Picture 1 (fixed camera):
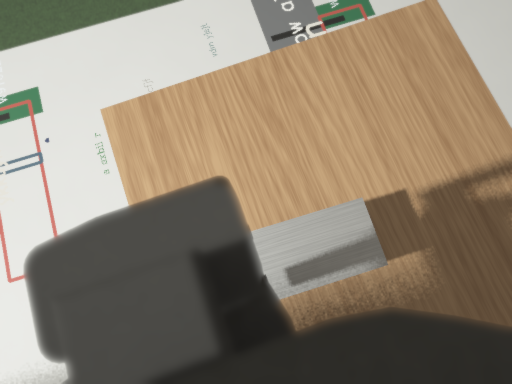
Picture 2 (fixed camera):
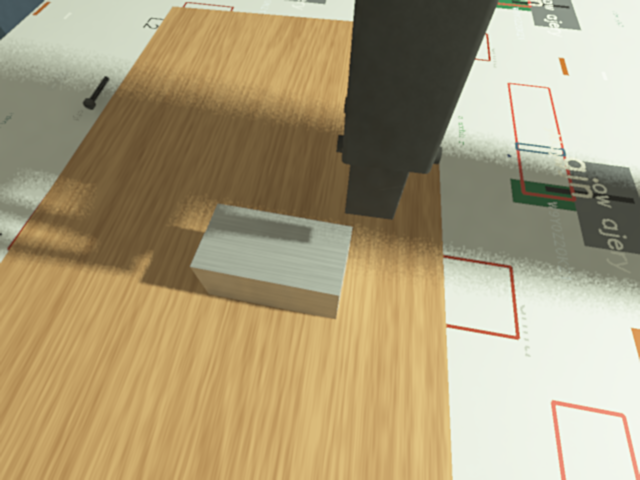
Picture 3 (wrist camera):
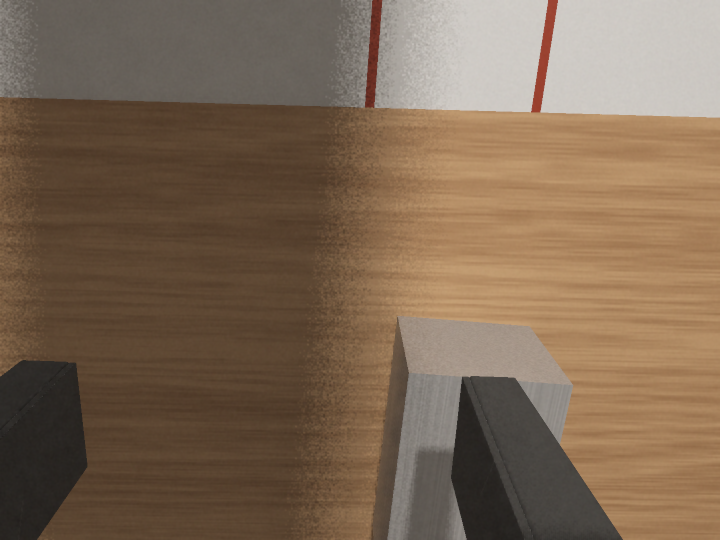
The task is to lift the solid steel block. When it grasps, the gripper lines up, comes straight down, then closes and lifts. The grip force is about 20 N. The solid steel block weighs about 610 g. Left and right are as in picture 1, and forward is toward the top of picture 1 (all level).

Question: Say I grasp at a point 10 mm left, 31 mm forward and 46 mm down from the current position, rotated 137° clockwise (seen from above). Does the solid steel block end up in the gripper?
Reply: No.
